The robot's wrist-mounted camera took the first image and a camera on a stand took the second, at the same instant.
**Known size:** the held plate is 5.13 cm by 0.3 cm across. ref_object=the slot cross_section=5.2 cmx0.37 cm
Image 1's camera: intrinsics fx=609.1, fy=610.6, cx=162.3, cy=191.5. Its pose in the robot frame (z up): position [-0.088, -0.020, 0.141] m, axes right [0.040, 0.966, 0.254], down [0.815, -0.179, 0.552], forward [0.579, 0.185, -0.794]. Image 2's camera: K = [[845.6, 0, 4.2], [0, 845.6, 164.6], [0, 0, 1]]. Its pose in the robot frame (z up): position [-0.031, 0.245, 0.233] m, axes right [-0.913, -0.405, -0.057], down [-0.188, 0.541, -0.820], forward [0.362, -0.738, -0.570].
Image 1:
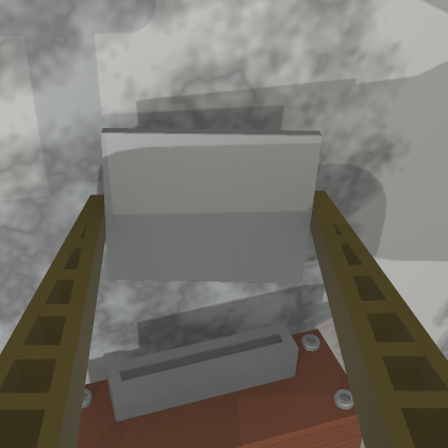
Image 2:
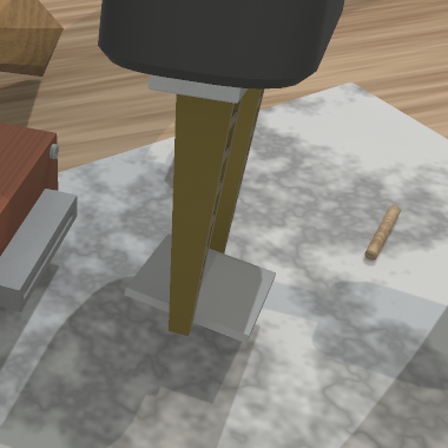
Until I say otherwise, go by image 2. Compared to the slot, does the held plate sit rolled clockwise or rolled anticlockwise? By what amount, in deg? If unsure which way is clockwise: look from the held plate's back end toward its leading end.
Clockwise, 16°
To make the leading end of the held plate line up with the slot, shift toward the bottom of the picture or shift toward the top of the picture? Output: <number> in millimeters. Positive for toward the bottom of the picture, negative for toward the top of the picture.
4.2
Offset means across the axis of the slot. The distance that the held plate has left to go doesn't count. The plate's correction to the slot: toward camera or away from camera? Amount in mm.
Away from camera, 2.5 mm.
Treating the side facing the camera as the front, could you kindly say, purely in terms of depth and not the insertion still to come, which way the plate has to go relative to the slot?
Toward the back
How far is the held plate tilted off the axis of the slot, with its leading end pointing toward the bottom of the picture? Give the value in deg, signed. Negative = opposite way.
-7
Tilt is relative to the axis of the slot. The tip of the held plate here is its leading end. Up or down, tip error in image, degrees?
Up 7°
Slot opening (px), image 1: (202, 356)
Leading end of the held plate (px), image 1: (204, 278)
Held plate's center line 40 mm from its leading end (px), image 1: (210, 140)
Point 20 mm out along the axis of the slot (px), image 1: (202, 311)
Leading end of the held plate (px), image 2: (147, 262)
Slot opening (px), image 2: (50, 250)
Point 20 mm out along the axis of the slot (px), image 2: (100, 262)
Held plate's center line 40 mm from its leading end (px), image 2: (256, 303)
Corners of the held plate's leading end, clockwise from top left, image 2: (167, 233), (166, 240), (123, 294), (125, 287)
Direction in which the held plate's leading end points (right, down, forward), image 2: [-0.88, -0.32, 0.35]
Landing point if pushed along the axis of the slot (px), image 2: (51, 239)
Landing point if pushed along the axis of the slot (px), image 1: (204, 369)
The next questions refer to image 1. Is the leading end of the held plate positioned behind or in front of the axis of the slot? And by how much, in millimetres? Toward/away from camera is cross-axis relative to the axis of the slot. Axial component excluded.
In front, 4.9 mm
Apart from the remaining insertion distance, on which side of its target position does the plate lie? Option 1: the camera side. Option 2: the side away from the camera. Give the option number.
1
